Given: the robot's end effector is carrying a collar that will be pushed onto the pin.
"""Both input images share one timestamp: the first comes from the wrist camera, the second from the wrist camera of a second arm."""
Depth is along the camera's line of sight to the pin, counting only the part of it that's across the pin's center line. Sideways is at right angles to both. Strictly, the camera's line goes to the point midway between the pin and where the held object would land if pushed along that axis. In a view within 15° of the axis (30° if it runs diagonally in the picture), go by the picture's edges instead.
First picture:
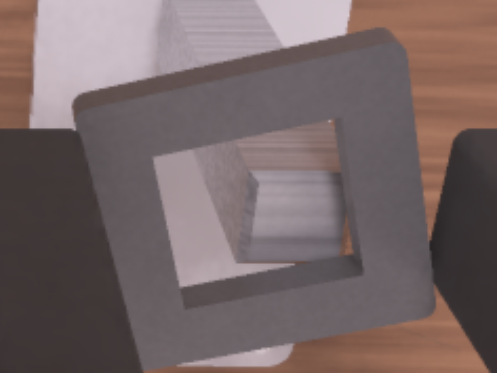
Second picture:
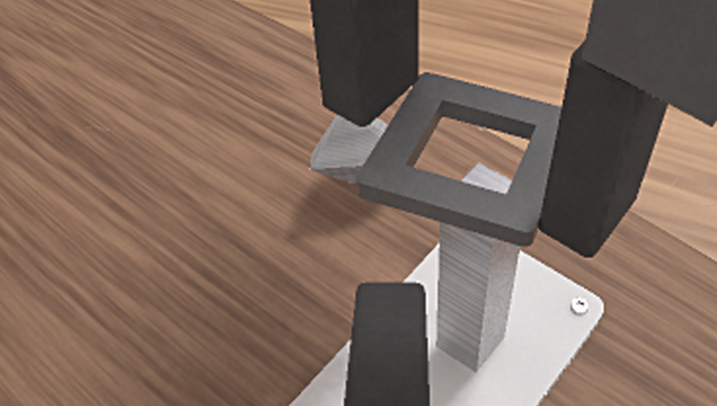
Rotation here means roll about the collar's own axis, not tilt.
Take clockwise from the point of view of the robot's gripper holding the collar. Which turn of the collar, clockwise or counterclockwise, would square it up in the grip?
Clockwise
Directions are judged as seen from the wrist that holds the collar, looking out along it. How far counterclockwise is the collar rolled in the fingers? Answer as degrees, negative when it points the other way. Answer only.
15.1
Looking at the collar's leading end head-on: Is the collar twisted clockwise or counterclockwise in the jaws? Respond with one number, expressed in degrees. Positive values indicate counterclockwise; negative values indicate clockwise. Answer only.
-15.1
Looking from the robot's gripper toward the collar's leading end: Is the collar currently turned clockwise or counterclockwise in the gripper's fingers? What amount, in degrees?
Counterclockwise, 15.1°
